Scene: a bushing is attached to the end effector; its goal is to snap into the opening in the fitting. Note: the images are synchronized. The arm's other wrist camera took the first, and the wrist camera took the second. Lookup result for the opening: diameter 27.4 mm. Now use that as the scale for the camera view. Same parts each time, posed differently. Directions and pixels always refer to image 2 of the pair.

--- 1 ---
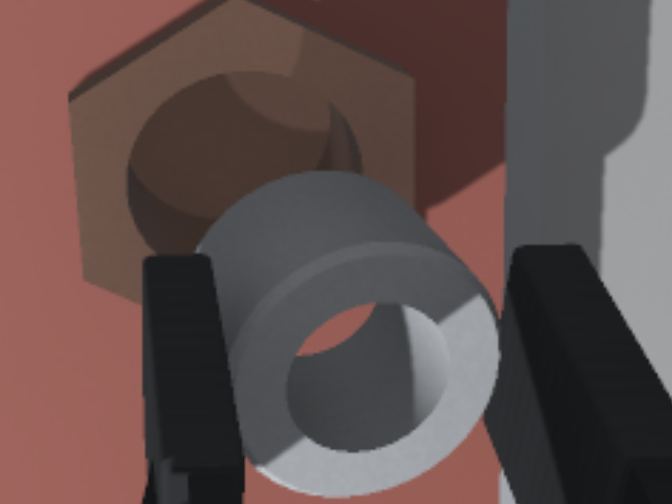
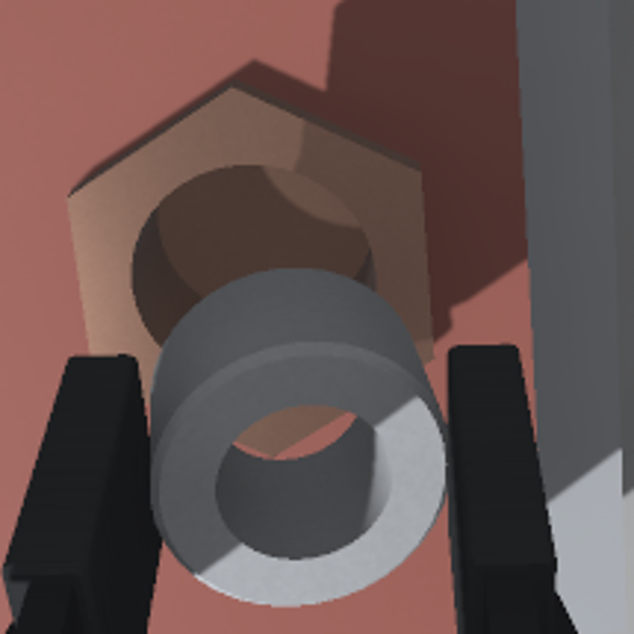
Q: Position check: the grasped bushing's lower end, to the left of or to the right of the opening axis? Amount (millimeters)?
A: Right, 5.4 mm
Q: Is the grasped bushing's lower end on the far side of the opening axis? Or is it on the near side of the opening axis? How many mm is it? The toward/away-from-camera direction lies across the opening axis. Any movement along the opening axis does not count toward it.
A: Far side, 4.0 mm
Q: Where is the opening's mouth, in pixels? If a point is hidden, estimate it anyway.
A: x=253, y=280
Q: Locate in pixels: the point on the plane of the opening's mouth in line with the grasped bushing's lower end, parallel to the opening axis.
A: x=295, y=319
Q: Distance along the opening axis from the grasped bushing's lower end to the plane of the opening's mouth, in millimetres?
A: 15.0 mm

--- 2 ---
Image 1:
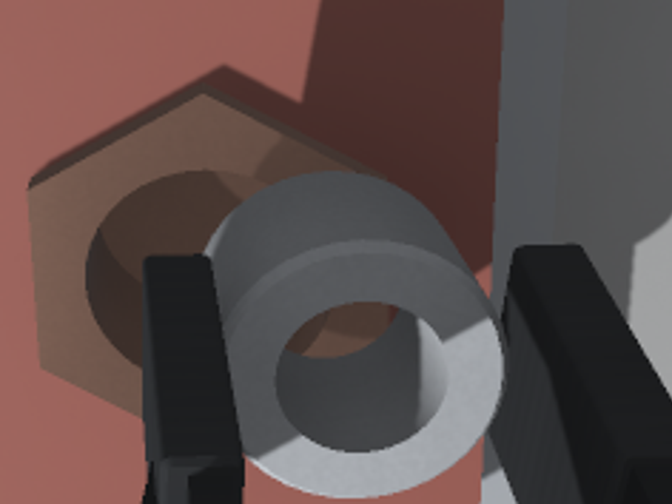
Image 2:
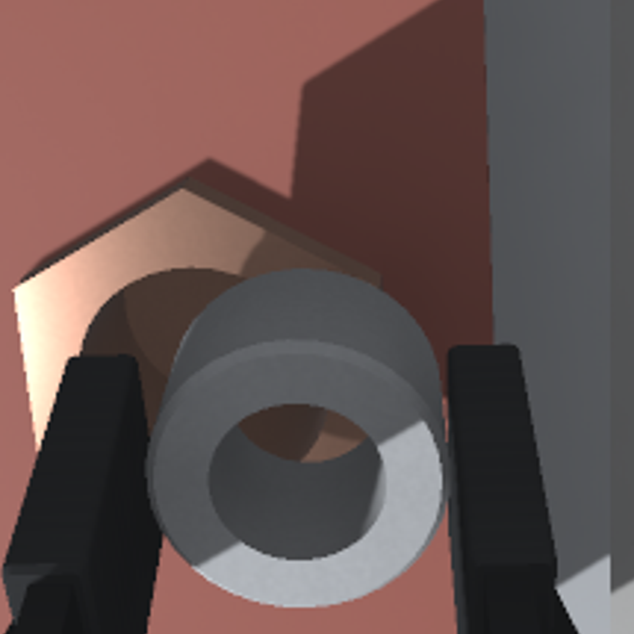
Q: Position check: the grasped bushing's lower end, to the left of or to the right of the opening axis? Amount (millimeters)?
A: Right, 10.4 mm
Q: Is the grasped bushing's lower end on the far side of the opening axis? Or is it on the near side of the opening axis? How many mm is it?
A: Near side, 6.8 mm
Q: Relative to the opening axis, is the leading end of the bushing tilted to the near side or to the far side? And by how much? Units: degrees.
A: Far side, 3.0°
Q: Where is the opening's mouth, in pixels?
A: x=202, y=384
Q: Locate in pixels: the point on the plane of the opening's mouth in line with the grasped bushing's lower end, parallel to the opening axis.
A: x=313, y=362
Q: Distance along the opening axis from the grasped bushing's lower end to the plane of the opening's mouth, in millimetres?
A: 5.7 mm
